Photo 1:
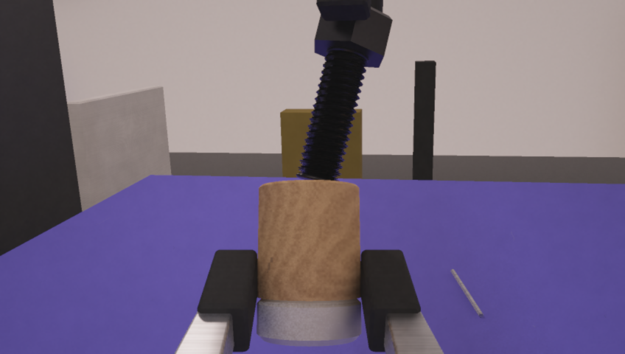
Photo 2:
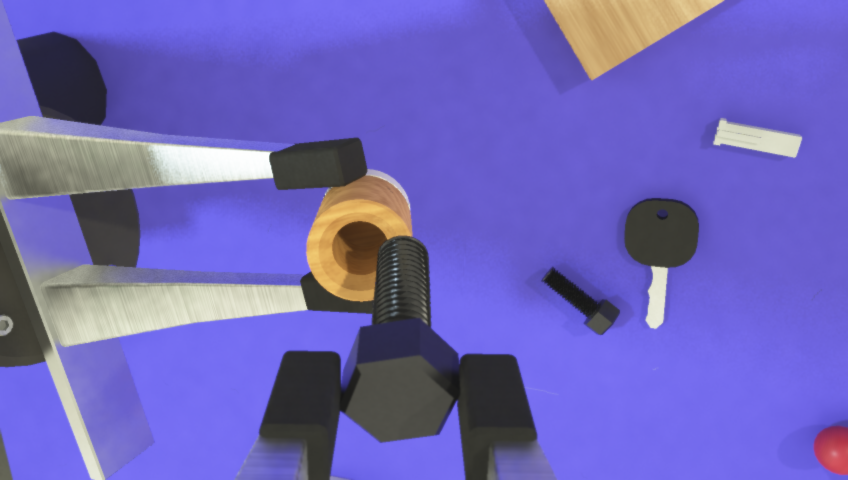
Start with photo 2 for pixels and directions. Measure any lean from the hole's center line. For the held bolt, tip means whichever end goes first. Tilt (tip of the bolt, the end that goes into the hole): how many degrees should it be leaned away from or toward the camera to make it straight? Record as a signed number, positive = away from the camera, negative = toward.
14°
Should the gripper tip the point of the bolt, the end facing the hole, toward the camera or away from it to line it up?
Away from it
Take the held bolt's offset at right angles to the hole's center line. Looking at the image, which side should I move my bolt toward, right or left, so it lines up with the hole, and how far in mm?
Left, 6.6 mm
